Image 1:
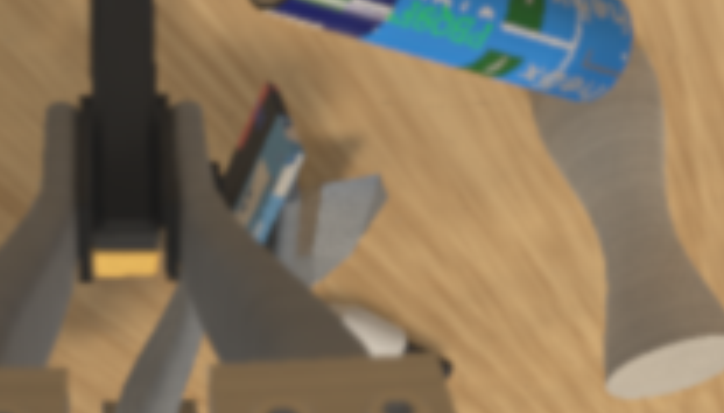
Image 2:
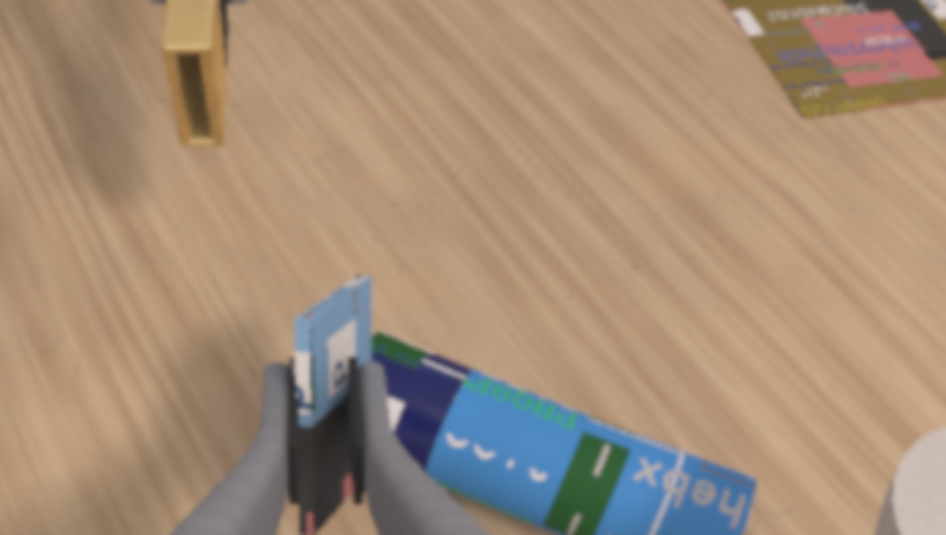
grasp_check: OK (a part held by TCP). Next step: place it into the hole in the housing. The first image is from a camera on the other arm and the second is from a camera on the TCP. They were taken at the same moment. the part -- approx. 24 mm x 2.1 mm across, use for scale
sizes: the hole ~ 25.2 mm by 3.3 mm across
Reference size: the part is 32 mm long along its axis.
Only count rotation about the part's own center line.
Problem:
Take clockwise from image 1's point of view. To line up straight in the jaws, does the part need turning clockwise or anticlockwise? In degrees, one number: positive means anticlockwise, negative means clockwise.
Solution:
22.2
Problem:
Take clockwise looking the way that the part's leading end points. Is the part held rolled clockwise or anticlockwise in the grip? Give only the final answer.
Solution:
Anticlockwise
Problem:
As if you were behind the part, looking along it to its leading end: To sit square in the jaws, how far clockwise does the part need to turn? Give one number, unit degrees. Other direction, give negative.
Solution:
22.2
